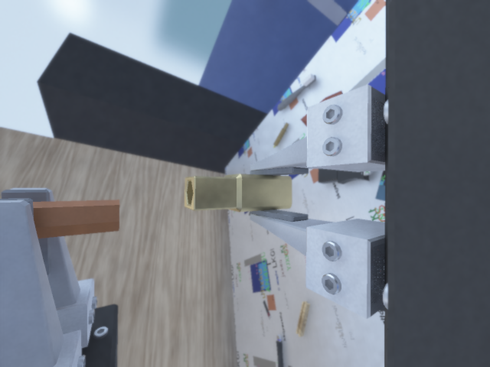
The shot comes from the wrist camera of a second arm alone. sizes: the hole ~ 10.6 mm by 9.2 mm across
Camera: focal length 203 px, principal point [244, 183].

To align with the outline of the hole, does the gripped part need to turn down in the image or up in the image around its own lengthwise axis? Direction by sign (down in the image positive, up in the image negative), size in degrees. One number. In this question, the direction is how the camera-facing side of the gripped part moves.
-15
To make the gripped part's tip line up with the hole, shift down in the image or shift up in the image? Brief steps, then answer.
Leading end at [119, 215], hole at [188, 192]
Gap along the axis ≈ 23.1 mm
Pushed straight in, it lands at [189, 211]
Its miss has a component of 18.5 px down in the image
Scale that way ≈ 2.57 px/mm
Offset = 18.5 / 2.57 = 7.2 mm
Answer: up
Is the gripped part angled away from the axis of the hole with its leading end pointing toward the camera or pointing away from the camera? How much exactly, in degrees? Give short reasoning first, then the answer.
Leading end at [119, 215]
10 mm back along its center line: [80, 217]
If it were straight, that would be at [81, 217]
The difference has a component of 0.2 px toward the camera
At about 0.65 px/mm, that's 0.2 / 0.65 = 0.3 mm
Its back end leans asin(0.3 / 10) = 2° that way, so its leading end points away from the camera
Answer: away, 2°
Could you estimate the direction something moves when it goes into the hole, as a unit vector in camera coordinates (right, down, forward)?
[0.86, 0.01, 0.50]
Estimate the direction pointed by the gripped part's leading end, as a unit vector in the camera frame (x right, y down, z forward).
[0.85, 0.01, 0.53]
